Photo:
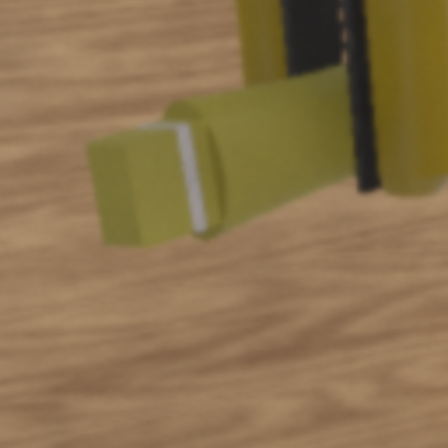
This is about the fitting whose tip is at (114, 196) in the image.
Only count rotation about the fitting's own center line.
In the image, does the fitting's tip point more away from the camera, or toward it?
Toward
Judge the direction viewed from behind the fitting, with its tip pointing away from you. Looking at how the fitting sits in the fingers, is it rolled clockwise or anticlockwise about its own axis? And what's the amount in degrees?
Clockwise, 6 degrees
